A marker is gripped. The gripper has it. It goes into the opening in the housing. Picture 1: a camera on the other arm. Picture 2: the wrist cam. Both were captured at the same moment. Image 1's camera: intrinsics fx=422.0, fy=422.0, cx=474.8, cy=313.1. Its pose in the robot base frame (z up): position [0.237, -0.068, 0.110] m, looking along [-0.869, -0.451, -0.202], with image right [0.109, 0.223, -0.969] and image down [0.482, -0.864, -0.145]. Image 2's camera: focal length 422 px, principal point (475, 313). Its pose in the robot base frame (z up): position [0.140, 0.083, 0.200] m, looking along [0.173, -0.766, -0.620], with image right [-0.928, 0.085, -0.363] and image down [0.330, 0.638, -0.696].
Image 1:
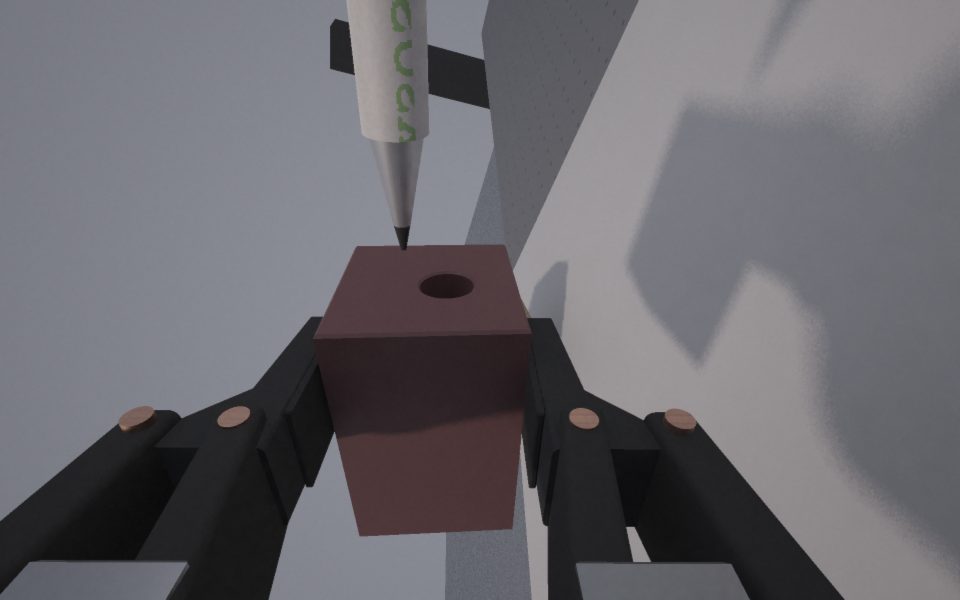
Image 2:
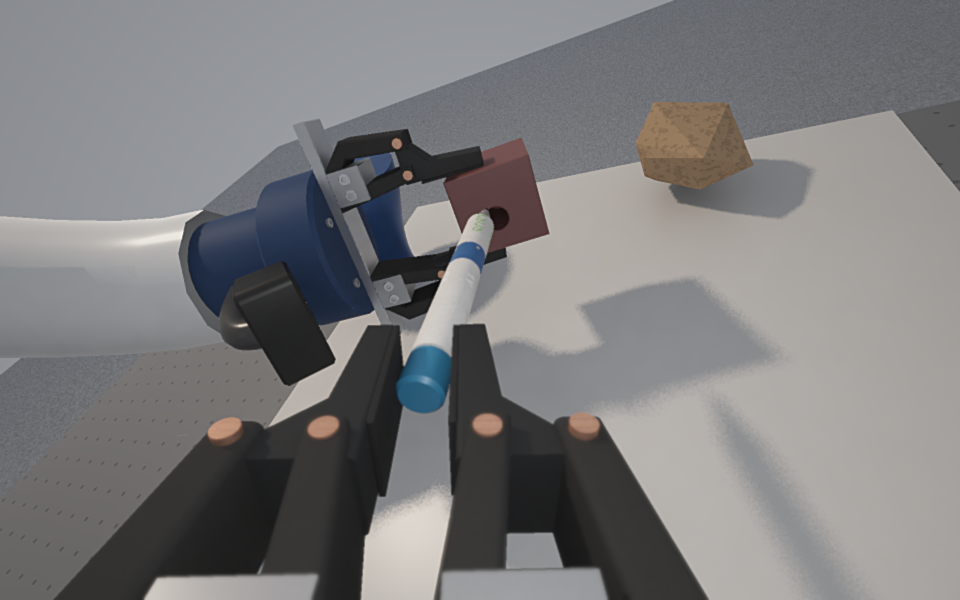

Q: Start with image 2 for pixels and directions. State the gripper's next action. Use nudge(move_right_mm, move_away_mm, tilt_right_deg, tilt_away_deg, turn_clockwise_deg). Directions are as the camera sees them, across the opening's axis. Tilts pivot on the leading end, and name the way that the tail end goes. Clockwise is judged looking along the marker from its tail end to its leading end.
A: nudge(5.0, 7.4, 5, -4, 0)
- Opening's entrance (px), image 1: (446, 284)
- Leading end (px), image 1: (403, 249)
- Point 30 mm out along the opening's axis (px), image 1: (442, 141)
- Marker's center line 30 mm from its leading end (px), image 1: (392, 87)
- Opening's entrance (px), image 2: (496, 218)
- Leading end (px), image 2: (486, 209)
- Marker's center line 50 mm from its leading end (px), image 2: (470, 253)
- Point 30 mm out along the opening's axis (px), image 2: (496, 238)
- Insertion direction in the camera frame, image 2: [0.04, -0.48, 0.87]
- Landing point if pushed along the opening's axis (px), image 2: (487, 203)
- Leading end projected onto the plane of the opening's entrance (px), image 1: (407, 289)
